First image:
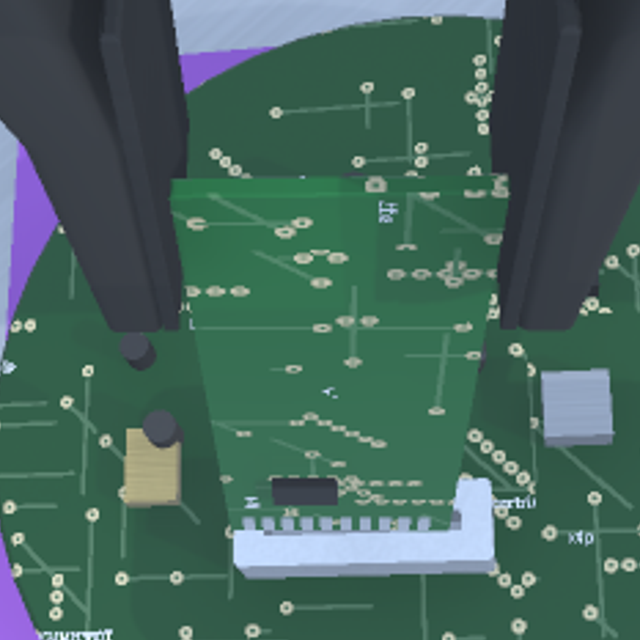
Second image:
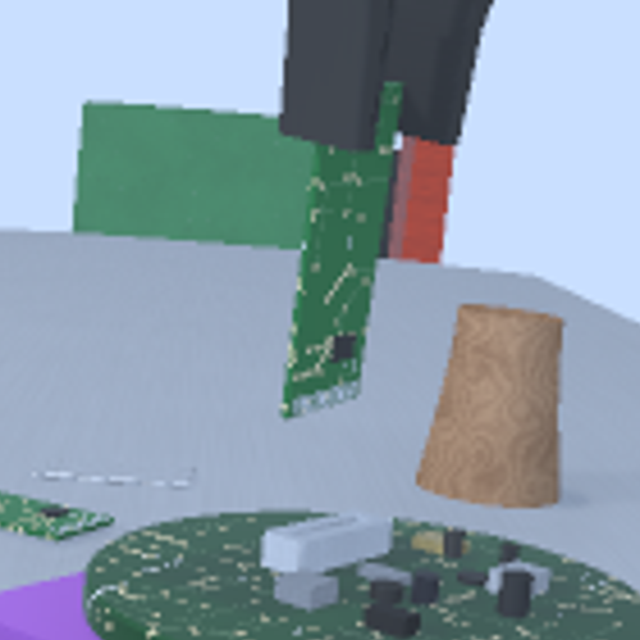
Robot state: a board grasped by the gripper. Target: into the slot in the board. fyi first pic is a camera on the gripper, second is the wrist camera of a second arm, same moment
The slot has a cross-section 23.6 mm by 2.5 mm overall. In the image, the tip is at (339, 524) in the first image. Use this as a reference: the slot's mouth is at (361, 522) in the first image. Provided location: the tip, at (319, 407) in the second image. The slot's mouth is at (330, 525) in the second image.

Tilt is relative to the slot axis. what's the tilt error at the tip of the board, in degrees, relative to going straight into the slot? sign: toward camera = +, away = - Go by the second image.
-9°
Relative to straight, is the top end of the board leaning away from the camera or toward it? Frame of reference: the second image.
It leans 9 degrees toward the camera.
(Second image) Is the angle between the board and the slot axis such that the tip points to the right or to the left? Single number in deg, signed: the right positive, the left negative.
-1
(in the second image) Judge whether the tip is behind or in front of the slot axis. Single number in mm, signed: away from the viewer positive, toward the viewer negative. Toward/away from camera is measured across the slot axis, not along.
3
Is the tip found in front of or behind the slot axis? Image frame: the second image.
behind
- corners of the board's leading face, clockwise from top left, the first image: (231, 516), (448, 517), (449, 531), (231, 530)
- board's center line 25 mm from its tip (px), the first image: (339, 428)
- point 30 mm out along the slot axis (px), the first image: (330, 453)
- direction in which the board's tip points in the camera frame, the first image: [0.06, 0.44, 0.90]
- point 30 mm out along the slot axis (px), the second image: (346, 378)
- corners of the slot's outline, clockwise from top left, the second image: (289, 532), (359, 516), (369, 518), (299, 535)
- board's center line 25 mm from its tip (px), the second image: (335, 287)
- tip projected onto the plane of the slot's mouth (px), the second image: (308, 519)
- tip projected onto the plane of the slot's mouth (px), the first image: (362, 569)
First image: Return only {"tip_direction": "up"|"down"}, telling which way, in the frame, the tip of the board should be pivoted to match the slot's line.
{"tip_direction": "up"}
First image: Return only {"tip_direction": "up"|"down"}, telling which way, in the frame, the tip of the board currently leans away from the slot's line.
{"tip_direction": "down"}
